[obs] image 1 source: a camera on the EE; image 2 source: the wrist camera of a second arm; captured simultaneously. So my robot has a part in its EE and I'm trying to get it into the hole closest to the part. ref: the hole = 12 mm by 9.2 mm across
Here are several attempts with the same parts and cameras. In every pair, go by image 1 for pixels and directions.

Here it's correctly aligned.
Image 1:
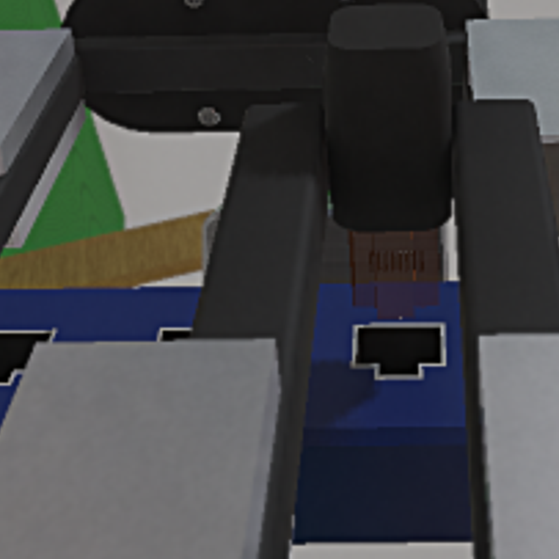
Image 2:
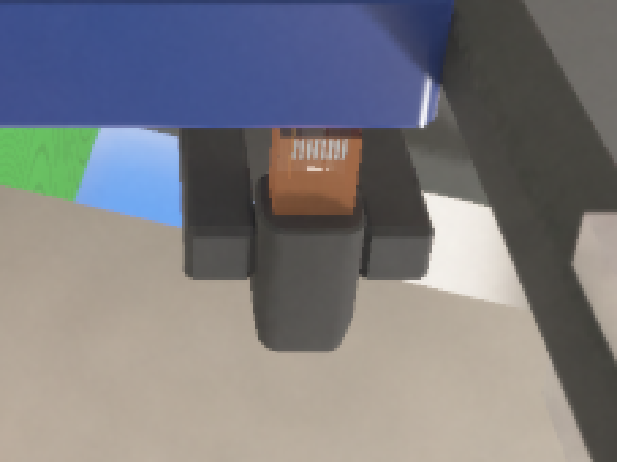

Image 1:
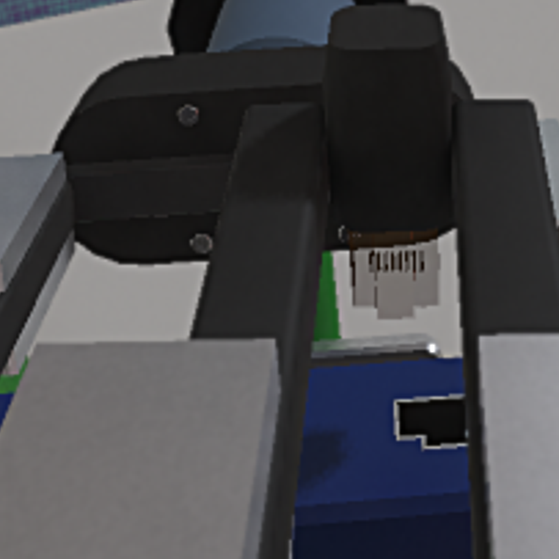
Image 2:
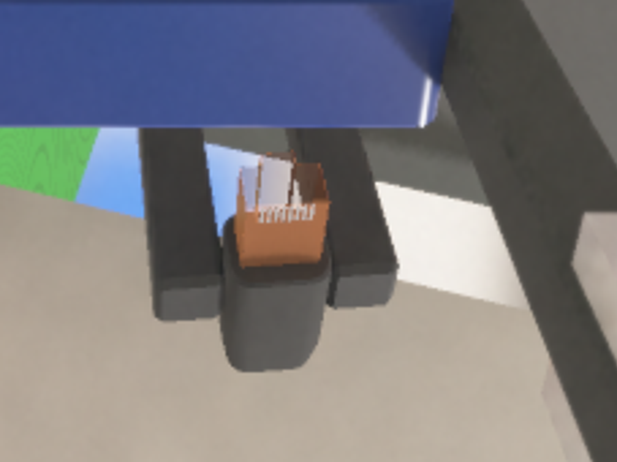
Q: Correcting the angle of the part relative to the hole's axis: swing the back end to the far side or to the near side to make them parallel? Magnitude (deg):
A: 10° to the far side
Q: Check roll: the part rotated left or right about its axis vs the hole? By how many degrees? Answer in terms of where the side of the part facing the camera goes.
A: 4° left
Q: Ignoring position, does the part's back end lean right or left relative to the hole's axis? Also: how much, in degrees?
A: 1° right

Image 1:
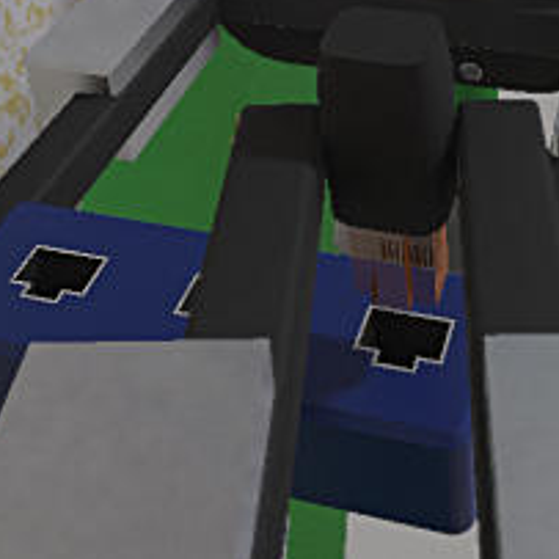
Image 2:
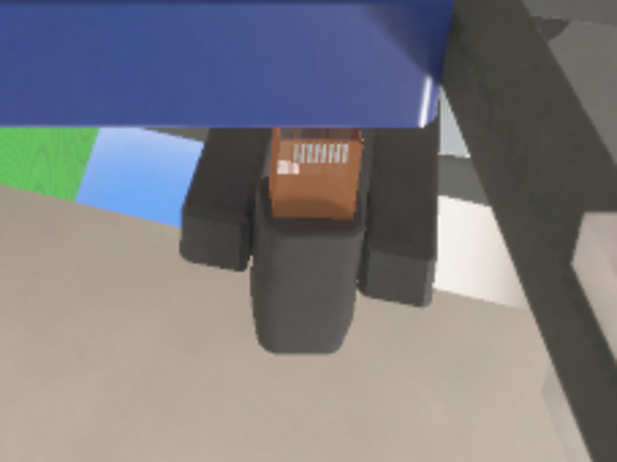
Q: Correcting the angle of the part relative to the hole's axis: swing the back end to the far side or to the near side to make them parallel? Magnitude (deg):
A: 0°
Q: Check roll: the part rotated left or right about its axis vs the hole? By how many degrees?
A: 0°
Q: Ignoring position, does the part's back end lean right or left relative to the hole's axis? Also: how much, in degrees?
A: 0°
